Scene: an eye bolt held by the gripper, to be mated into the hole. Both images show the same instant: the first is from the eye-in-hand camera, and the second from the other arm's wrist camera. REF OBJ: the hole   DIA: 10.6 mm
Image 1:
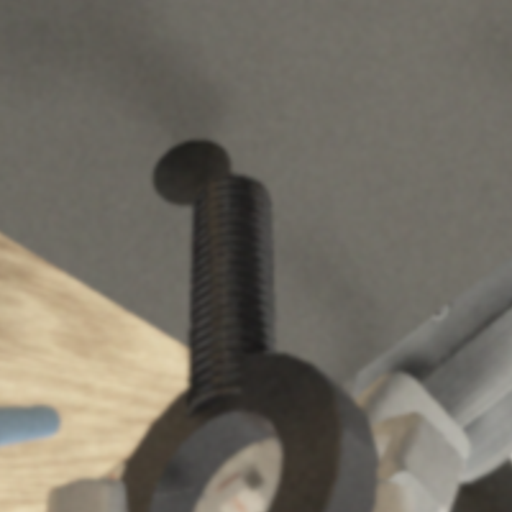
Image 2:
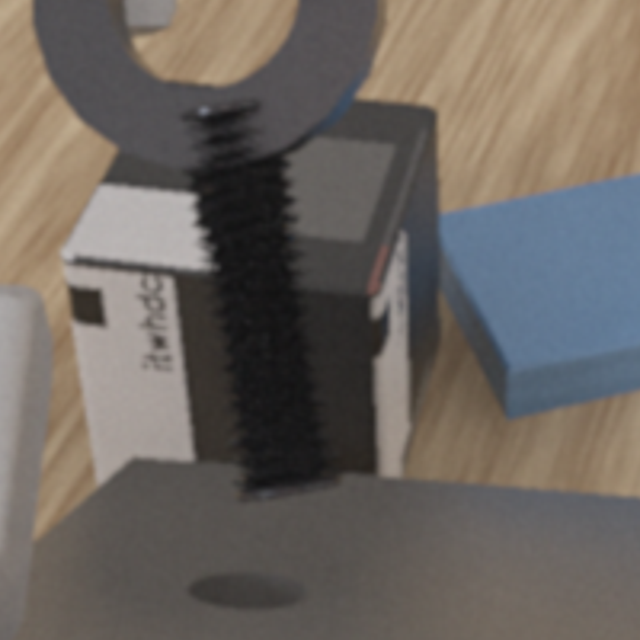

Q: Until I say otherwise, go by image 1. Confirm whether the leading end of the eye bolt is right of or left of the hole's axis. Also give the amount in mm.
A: 3.2 mm right
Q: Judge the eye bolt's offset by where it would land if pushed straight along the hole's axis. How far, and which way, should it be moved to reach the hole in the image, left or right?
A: 3.2 mm left
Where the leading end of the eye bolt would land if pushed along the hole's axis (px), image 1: [213, 157]
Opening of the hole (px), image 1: [192, 173]
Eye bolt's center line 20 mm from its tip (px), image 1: [232, 322]
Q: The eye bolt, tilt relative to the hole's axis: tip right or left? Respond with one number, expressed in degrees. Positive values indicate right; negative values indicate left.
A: +15
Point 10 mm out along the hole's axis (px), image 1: [212, 222]
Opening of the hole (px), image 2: [248, 590]
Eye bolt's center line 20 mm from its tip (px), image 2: [253, 263]
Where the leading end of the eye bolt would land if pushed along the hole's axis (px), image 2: [285, 595]
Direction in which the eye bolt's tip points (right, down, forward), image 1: [0.00, -0.77, 0.63]
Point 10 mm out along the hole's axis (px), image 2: [253, 477]
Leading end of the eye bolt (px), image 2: [290, 492]
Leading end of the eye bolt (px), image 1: [232, 201]
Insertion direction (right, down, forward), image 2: [-0.05, 1.00, 0.06]
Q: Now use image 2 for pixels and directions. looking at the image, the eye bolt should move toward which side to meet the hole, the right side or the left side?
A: the left side
